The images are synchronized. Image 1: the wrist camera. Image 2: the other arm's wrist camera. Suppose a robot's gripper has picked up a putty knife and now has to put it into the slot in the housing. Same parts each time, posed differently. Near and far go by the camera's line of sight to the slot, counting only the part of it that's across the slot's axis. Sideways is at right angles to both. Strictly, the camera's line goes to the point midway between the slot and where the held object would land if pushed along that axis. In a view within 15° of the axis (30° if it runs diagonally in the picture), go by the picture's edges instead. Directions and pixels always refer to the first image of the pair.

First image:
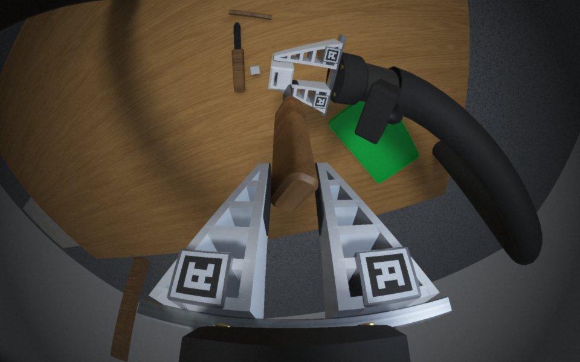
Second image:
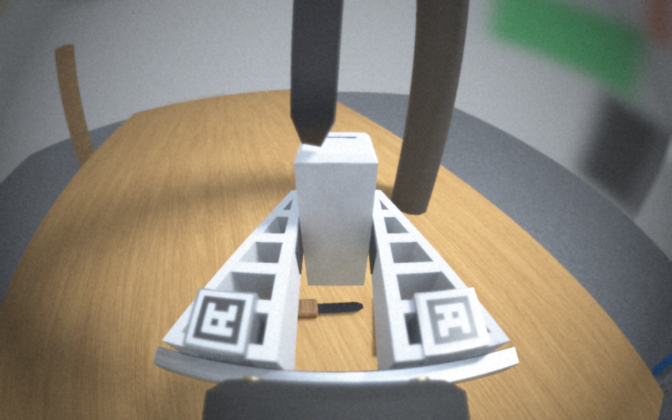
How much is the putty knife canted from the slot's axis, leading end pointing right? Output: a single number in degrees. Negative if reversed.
1
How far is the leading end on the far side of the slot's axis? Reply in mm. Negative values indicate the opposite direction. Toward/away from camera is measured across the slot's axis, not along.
8
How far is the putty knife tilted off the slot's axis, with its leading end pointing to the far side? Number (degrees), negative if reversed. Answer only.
4
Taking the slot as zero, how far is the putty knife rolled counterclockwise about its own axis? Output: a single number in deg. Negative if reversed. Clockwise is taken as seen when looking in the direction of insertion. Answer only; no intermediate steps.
-22
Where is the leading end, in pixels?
(286, 87)
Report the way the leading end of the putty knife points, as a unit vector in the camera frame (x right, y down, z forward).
[-0.03, -0.67, 0.74]

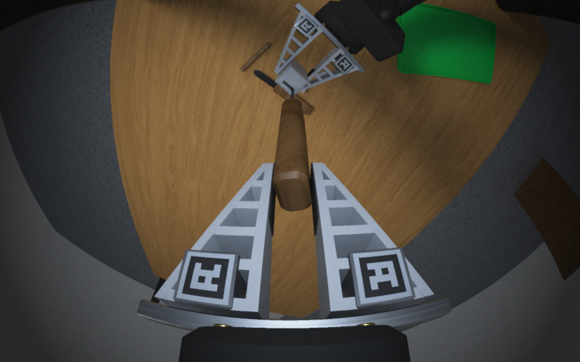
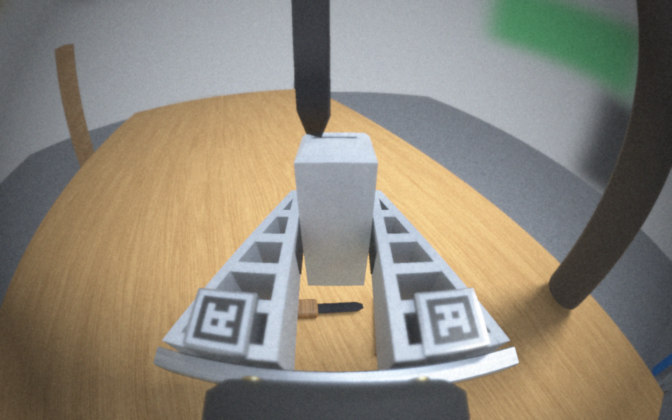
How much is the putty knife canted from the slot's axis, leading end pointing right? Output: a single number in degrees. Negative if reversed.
-1
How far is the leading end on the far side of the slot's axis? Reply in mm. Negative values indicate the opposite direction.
5
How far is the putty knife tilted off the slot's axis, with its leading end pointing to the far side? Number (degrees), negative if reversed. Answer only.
1
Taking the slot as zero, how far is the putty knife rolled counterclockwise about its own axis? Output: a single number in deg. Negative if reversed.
-36
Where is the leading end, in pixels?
(293, 91)
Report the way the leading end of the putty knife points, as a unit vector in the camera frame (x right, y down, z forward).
[0.01, -0.65, 0.76]

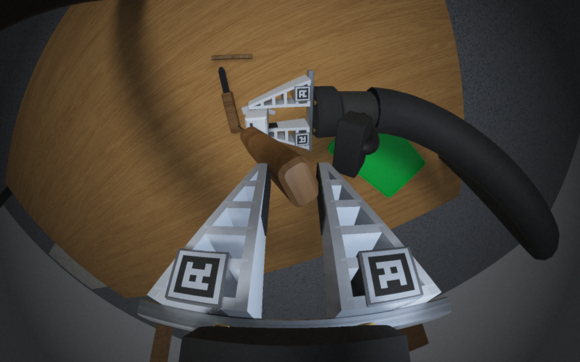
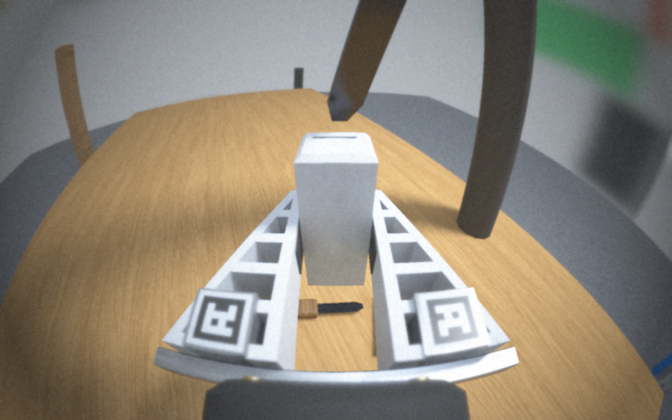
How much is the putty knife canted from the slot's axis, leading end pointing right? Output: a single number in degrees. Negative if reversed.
-13
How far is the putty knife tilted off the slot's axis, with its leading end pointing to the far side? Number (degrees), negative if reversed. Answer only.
21
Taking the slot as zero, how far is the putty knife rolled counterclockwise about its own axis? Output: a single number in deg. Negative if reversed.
21
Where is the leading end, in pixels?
(240, 130)
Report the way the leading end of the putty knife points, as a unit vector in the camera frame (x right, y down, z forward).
[-0.38, -0.37, 0.85]

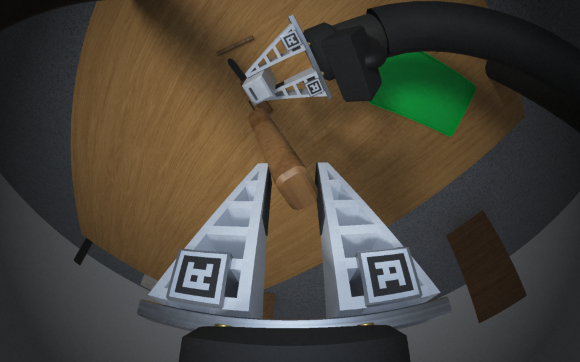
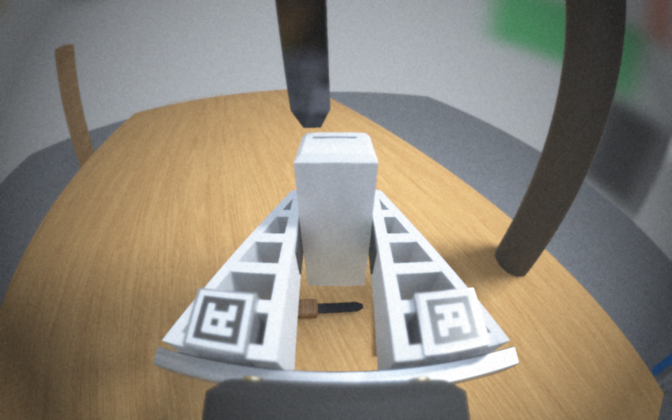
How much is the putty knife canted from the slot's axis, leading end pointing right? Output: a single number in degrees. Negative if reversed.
-12
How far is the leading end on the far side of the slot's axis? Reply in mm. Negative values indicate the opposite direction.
10
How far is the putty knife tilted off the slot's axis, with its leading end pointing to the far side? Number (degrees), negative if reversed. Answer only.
14
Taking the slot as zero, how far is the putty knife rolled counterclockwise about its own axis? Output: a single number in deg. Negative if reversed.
-1
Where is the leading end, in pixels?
(251, 104)
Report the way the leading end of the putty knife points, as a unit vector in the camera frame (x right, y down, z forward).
[-0.29, -0.56, 0.78]
